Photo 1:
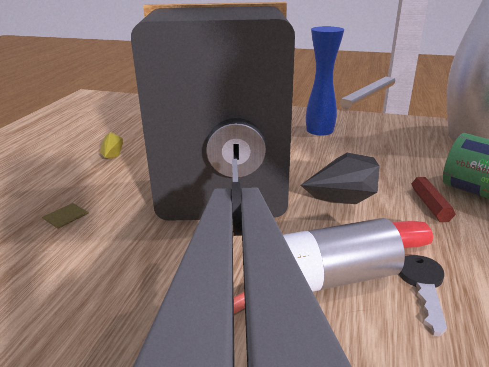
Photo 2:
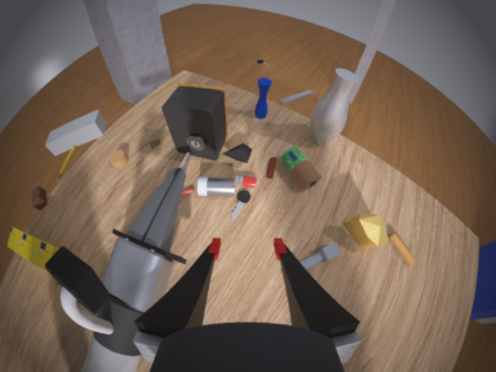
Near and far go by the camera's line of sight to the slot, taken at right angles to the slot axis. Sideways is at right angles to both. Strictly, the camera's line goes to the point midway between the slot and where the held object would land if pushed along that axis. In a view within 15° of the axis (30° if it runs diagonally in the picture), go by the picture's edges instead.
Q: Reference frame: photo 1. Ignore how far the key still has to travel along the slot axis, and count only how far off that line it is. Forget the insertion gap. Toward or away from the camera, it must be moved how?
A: Away from the camera
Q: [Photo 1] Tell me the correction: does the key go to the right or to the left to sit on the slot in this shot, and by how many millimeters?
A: To the right, 1 millimeter
